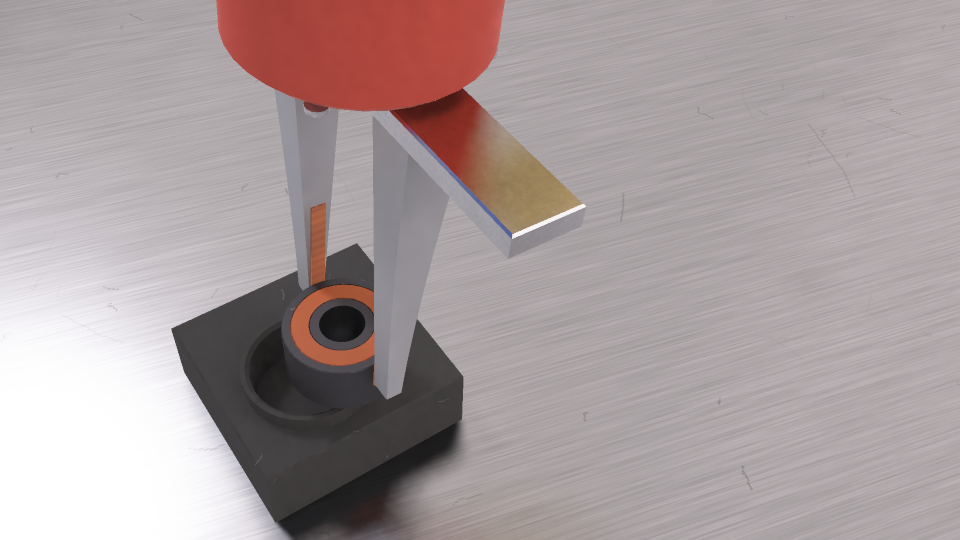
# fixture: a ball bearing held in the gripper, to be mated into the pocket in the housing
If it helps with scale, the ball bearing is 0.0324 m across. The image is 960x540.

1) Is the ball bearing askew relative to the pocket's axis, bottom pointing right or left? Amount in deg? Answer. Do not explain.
0.6 degrees left

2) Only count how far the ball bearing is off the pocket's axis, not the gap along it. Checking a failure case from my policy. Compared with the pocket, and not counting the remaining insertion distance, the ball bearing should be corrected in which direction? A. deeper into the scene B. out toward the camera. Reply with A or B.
A

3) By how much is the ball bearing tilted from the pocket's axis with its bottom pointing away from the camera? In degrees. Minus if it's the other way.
0.0

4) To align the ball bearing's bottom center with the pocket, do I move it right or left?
left

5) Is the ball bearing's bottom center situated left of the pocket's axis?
no

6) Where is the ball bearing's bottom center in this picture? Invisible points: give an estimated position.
(345, 359)

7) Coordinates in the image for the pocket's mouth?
(307, 363)

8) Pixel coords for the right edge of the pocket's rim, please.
(365, 355)

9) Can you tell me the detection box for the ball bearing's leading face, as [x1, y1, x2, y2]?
[286, 313, 403, 408]

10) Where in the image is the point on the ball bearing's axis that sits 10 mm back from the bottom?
(343, 337)

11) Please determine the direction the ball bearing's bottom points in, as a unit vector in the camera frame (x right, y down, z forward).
[-0.04, 0.65, 0.76]

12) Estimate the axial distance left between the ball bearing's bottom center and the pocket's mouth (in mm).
8.2

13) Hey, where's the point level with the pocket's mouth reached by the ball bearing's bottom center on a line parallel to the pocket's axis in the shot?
(347, 376)
